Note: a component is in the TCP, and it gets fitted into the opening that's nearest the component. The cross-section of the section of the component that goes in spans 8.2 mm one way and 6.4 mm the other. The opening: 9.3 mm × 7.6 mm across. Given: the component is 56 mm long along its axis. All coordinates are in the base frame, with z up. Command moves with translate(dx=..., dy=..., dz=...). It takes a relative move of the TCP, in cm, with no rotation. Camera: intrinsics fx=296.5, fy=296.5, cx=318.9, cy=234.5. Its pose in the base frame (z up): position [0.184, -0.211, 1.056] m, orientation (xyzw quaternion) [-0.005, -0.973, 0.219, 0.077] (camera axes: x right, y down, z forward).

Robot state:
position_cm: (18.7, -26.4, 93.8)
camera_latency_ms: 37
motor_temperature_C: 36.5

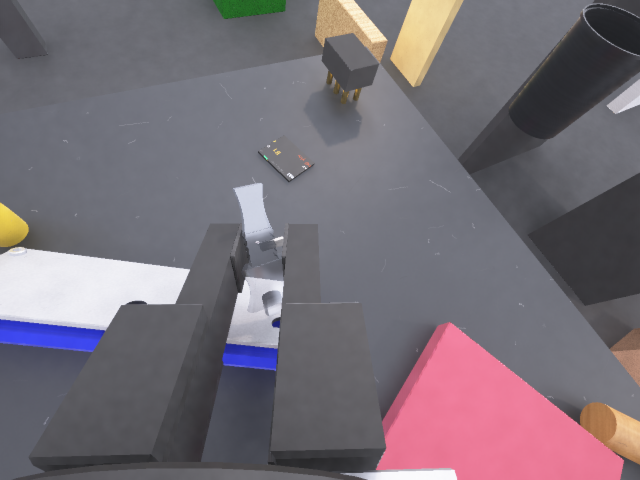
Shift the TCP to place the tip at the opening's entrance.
translate(dx=-0.3, dy=0.4, dz=-0.4)
